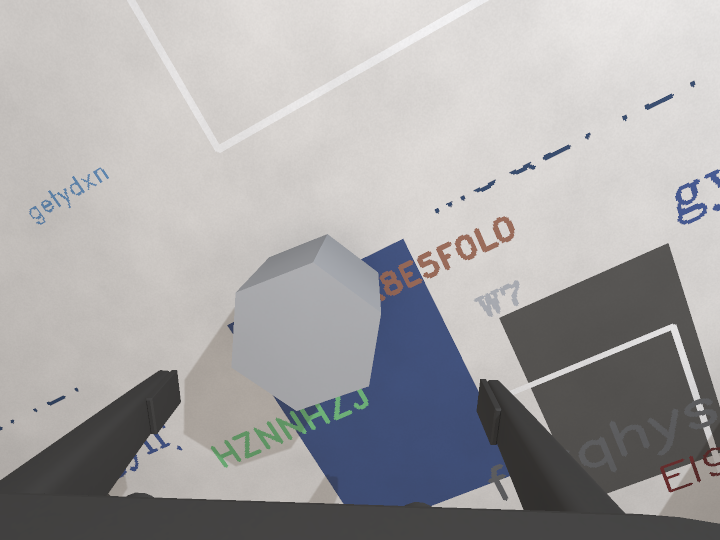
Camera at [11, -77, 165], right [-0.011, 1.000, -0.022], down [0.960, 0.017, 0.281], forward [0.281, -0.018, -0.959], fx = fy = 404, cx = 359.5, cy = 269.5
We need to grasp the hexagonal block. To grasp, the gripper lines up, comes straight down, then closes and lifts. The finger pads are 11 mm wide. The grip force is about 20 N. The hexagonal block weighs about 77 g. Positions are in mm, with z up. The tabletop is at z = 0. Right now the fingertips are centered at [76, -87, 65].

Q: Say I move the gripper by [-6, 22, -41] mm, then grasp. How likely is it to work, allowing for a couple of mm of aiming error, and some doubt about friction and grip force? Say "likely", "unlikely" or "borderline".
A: unlikely

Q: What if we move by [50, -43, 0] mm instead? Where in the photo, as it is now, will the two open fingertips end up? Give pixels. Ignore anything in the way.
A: [64, 520] and [327, 529]

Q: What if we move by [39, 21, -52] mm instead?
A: [292, 397] and [487, 403]

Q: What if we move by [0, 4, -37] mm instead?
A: [234, 330] and [462, 336]

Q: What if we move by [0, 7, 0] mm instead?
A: [204, 386] and [503, 395]

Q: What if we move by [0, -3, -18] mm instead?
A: [195, 355] and [455, 363]

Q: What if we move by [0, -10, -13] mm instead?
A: [168, 361] and [436, 369]
